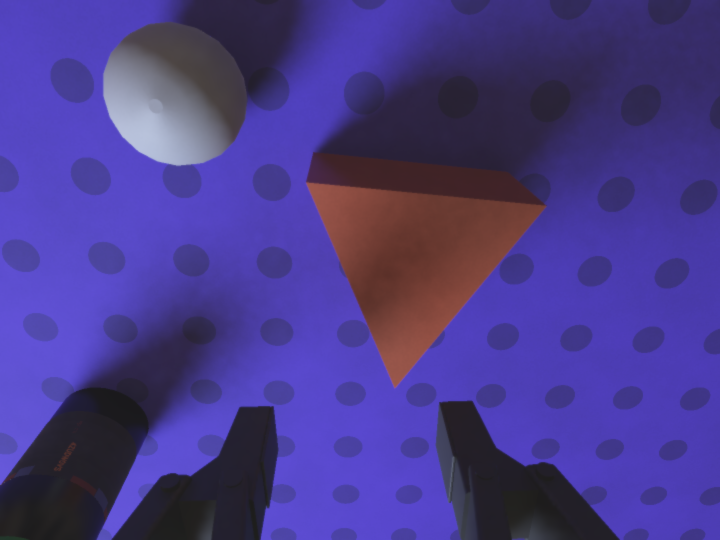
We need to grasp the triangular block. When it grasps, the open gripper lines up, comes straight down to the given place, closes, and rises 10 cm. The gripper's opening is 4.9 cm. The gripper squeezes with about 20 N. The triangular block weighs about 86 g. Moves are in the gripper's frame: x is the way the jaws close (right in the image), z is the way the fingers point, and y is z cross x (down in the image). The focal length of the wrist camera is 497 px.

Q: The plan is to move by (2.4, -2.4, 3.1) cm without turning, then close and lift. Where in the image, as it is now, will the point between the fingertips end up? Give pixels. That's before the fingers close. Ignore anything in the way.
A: (424, 305)

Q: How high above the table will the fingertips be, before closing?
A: 3.0 cm

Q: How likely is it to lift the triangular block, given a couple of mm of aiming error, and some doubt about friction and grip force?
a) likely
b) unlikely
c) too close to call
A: c

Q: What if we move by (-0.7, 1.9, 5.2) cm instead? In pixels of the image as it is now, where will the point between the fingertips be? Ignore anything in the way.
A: (336, 371)

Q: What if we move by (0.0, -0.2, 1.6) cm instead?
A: (355, 387)

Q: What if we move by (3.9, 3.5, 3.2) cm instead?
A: (453, 433)
